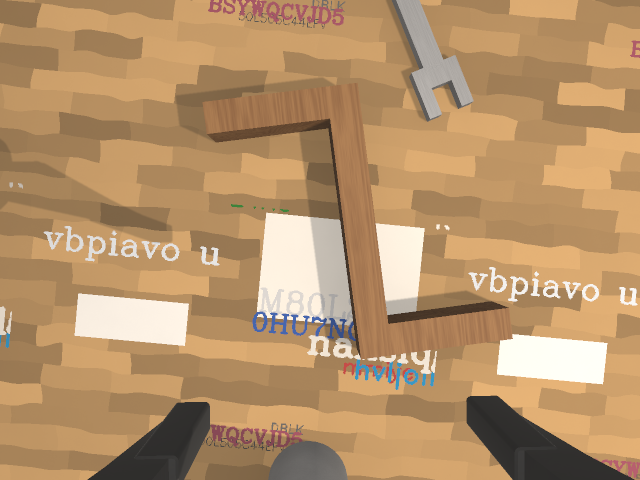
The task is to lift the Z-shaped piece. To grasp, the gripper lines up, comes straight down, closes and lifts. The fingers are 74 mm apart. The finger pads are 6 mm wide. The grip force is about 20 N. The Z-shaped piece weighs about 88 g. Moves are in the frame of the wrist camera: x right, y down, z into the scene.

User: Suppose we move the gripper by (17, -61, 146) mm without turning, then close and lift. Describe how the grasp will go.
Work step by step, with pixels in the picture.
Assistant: Open fingertips: (295, 222) and (421, 220)
Their height above the table: 20 mm
Way in: clear.
The fingers overlap it by 7 mm from their tips.
Width at the pads: 18 mm
Once gripped, the pads press on it about 5° from head-on.
Weight: about 88 g
Center of mass: (357, 222), 0 mm horizontally from the middle of where it's gripped
The pads can hold that.
Answer: It's held firmly, and lifts cleanly.

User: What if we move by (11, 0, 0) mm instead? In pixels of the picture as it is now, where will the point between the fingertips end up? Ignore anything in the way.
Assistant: (377, 413)

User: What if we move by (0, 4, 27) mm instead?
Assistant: (335, 396)

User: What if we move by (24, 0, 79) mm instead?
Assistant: (384, 350)

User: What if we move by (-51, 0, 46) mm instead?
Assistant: (200, 370)

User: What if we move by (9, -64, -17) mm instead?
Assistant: (377, 185)

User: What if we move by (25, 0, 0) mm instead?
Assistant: (425, 414)

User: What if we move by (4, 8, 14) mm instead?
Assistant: (349, 421)

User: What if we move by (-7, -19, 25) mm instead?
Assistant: (314, 331)
